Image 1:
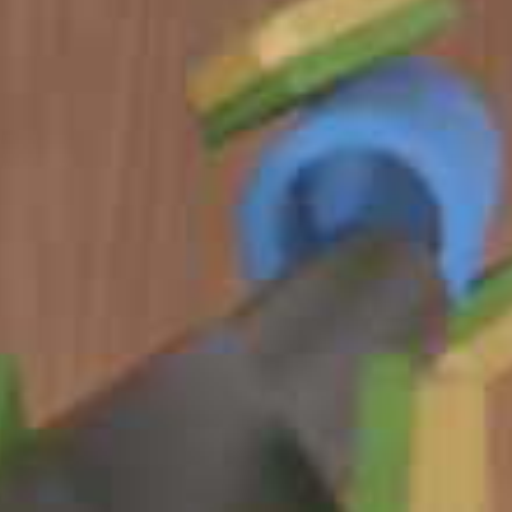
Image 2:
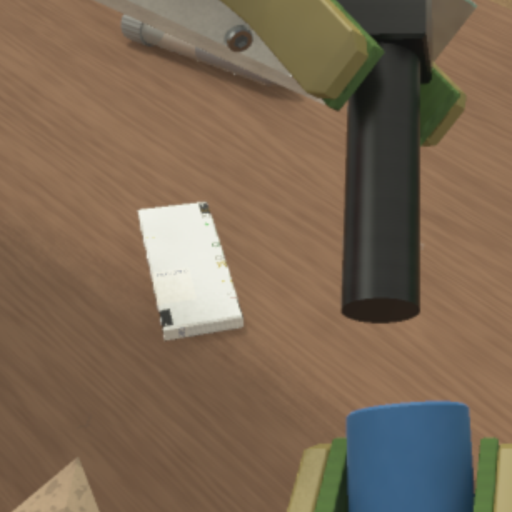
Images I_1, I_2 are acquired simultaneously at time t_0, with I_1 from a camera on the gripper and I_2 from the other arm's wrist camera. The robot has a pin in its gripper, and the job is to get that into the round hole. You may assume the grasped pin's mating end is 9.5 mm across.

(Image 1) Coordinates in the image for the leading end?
[366, 310]

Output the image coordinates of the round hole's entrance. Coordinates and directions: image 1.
[358, 230]

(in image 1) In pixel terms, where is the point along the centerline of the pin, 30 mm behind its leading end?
[216, 474]

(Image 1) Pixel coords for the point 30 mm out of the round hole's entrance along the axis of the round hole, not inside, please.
[296, 341]

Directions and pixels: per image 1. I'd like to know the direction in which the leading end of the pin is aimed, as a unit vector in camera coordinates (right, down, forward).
[0.14, -0.02, 0.99]

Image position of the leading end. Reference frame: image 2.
[380, 311]

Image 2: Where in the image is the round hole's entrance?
[408, 409]

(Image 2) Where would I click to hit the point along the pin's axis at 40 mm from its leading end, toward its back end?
[385, 35]

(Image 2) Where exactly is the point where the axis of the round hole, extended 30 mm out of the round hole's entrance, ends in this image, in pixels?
[396, 171]

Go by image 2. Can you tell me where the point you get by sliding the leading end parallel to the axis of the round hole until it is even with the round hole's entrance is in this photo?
[385, 411]

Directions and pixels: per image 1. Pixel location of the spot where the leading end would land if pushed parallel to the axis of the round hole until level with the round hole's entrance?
[385, 268]

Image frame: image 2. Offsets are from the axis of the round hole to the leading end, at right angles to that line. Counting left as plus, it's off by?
2.7 mm

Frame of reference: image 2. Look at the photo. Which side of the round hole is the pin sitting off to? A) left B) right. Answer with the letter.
A

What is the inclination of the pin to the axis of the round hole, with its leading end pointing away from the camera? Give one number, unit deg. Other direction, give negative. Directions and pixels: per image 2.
-7

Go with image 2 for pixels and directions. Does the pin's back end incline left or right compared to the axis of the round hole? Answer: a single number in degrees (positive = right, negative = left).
+3

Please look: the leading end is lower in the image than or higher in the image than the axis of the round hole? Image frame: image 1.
lower

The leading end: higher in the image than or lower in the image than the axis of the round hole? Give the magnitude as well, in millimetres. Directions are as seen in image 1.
lower, 2.2 mm

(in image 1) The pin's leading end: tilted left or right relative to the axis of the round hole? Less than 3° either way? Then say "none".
right

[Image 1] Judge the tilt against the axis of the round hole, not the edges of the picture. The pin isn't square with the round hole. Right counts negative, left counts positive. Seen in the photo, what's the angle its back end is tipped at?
7°
